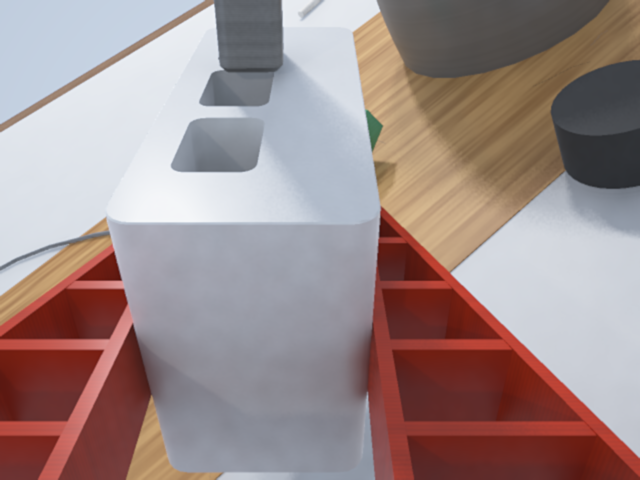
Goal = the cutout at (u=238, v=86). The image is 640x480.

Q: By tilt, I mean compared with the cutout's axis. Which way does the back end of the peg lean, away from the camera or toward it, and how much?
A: Away from the camera, 3.4 degrees.
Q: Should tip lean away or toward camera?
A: away
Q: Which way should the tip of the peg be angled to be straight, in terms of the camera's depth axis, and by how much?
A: Away from the camera, 3.4°
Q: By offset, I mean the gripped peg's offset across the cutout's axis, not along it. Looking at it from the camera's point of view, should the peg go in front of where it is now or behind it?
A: front
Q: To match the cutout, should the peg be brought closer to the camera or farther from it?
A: Closer
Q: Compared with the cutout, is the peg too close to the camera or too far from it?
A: Too far
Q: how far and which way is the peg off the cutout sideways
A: 3.5 mm right
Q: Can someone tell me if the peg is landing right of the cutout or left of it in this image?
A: It's landing right of it.
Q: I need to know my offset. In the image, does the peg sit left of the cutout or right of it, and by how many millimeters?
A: Right of it, 3.5 mm
